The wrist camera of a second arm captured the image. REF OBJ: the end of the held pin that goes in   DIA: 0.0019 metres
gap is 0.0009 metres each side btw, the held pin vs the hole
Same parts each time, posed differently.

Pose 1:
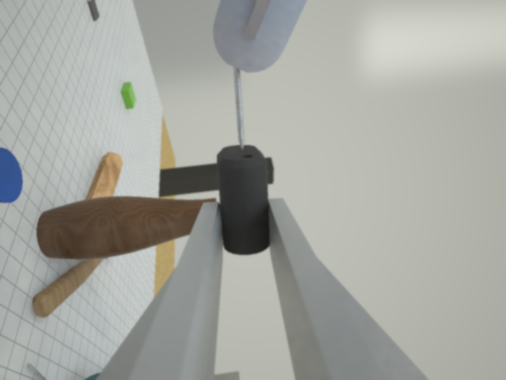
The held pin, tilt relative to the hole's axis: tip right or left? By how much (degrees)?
Right, 1°

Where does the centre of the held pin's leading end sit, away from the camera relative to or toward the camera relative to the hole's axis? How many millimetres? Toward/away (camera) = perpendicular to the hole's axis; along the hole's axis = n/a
Away, 0.7 mm

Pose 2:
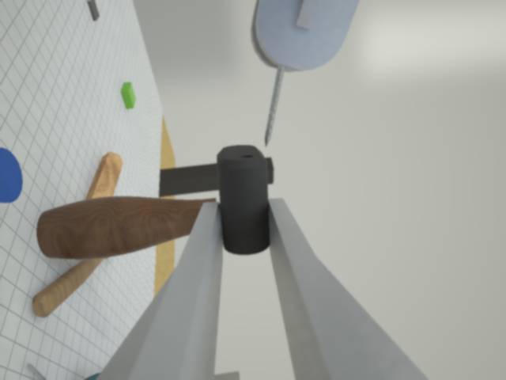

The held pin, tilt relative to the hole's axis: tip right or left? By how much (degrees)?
Left, 11°

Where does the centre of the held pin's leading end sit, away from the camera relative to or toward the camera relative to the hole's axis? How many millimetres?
Away, 0.2 mm

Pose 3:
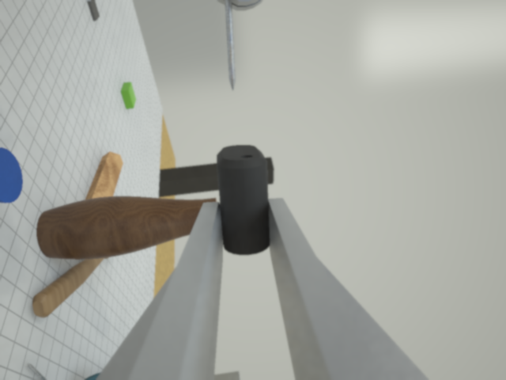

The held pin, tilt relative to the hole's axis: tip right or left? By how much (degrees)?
0°

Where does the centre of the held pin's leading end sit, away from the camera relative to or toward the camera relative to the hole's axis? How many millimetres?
Away, 3.5 mm

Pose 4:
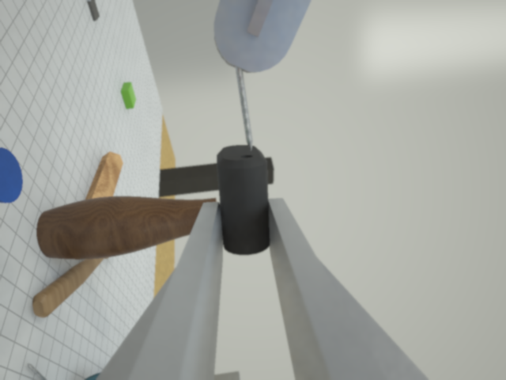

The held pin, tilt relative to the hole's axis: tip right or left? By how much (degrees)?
Right, 5°

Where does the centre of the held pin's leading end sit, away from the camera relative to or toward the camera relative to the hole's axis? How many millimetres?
Away, 0.1 mm
